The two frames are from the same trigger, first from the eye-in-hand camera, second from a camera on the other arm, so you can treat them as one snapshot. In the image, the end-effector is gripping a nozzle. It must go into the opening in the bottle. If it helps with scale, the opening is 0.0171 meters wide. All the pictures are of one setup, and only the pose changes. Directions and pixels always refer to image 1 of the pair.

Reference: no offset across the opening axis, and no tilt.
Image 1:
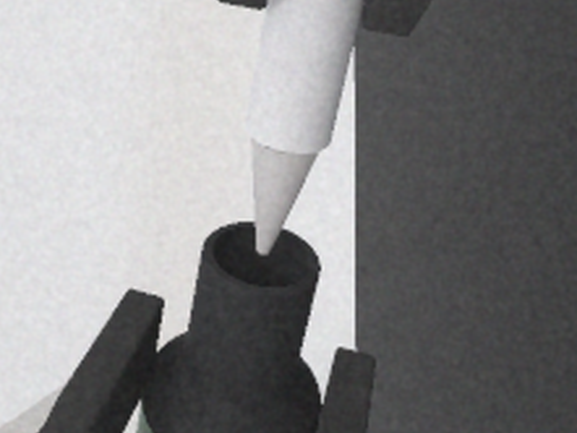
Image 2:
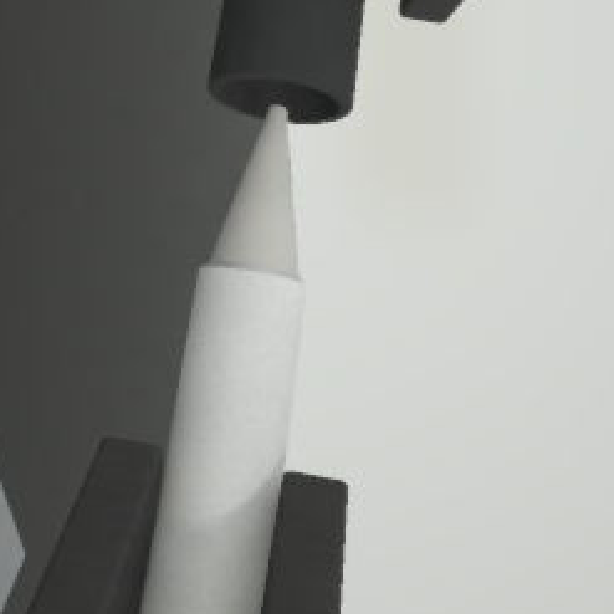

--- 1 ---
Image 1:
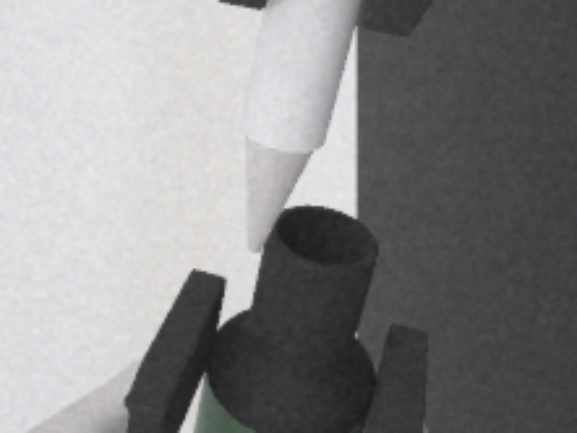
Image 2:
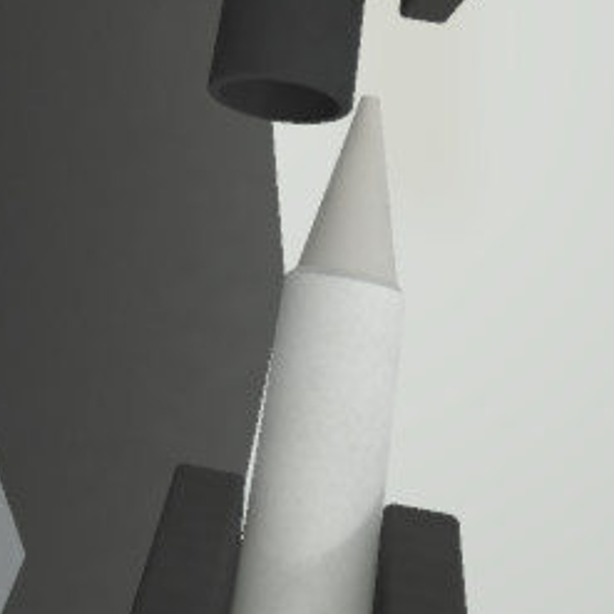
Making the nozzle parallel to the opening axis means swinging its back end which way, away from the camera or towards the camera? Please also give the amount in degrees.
0.2° towards
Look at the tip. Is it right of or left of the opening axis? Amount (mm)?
11.4 mm left
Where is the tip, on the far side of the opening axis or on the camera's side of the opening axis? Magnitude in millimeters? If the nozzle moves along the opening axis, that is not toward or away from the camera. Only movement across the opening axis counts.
10.9 mm to the camera's side
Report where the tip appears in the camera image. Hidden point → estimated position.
(253, 248)

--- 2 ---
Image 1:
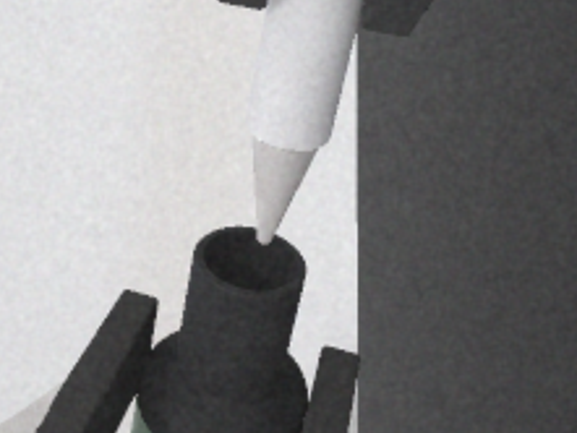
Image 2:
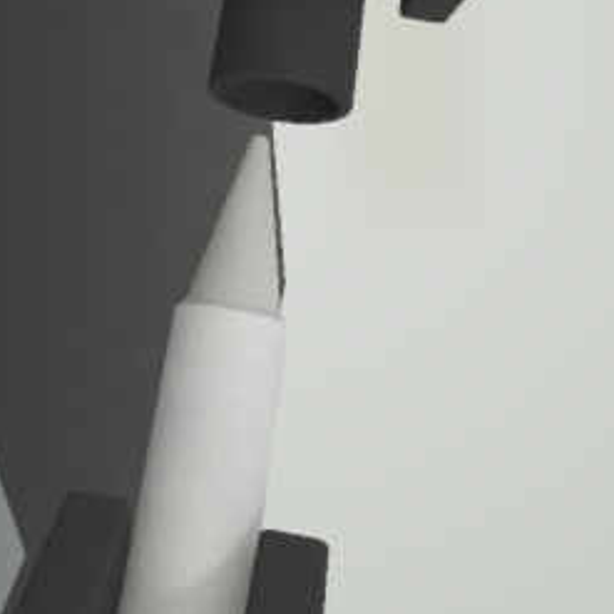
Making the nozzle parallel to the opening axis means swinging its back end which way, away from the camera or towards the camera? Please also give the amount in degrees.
2.7° away
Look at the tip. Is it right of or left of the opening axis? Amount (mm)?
1.7 mm right
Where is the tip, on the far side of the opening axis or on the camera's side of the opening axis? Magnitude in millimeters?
2.3 mm to the camera's side
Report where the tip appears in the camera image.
(264, 239)

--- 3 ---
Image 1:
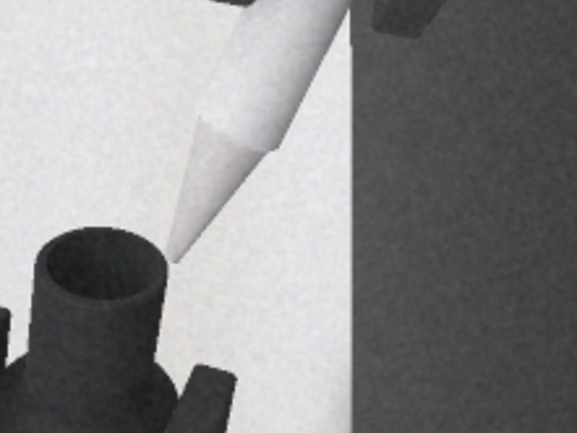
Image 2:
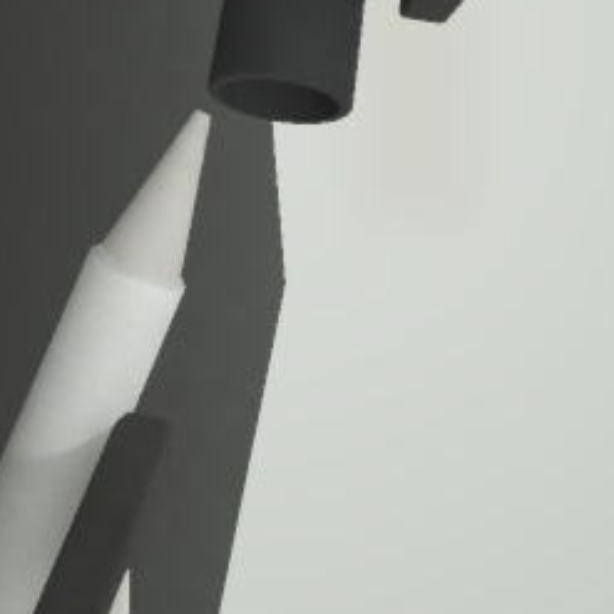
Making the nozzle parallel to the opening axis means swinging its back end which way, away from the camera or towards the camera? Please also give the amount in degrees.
13.5° towards
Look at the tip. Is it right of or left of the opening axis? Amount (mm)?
10.2 mm right
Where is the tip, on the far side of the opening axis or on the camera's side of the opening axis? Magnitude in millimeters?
1.1 mm to the camera's side
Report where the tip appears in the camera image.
(171, 259)

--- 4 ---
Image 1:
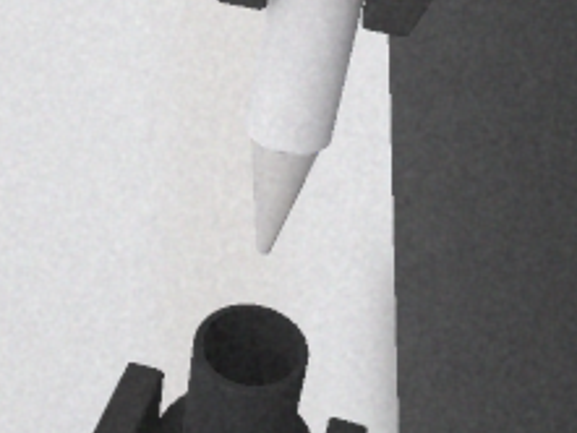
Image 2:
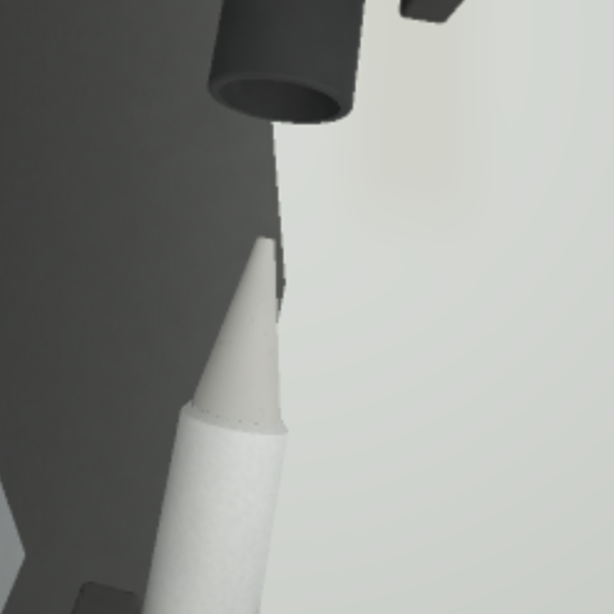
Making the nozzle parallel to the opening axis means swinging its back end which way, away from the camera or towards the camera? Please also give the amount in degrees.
7.4° towards
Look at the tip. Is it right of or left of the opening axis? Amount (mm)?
0.7 mm left
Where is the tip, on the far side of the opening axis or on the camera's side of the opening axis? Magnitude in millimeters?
4.5 mm to the far side
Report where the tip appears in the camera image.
(263, 250)
